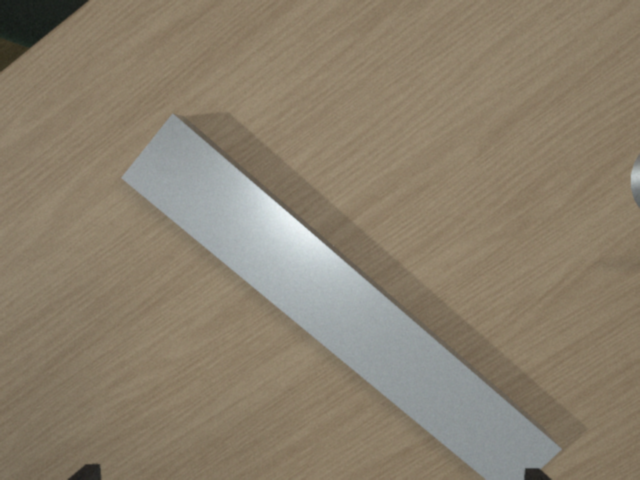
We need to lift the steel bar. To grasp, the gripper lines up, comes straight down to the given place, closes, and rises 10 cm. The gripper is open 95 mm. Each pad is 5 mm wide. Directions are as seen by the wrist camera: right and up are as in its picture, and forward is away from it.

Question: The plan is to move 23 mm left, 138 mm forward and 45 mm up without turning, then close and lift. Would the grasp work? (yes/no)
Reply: no

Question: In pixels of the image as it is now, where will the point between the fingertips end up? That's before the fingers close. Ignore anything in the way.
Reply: (272, 256)

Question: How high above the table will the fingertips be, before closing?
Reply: 12 mm
